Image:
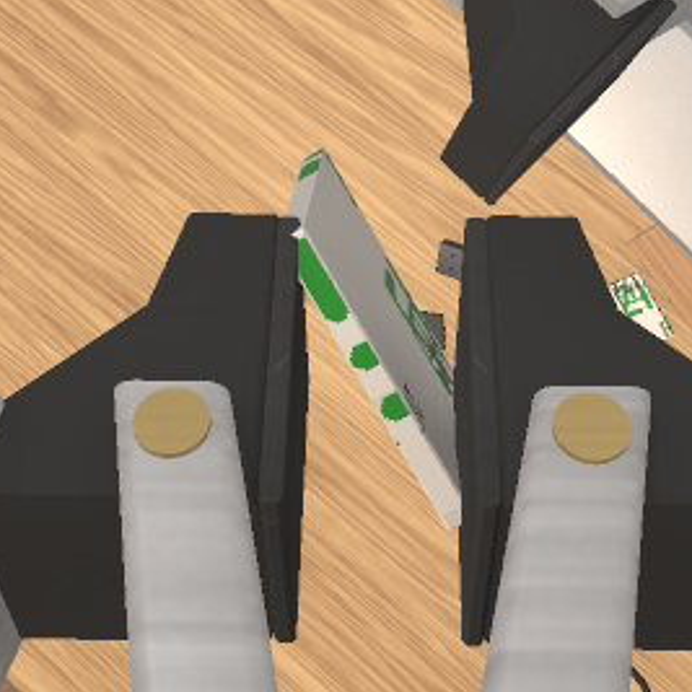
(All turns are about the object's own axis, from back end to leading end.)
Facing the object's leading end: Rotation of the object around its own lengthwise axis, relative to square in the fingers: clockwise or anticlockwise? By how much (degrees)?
Clockwise, 30°
